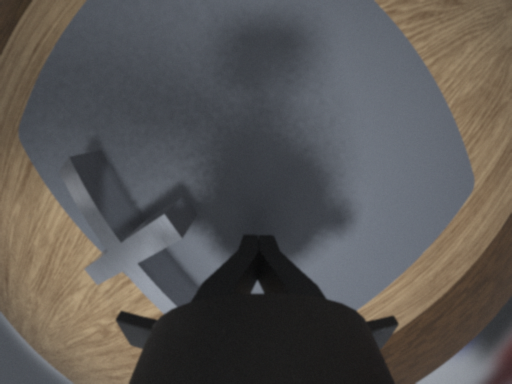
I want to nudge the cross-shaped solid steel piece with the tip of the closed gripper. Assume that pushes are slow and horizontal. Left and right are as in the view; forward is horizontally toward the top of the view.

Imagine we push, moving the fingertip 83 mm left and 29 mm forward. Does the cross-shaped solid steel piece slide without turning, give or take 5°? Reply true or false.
false
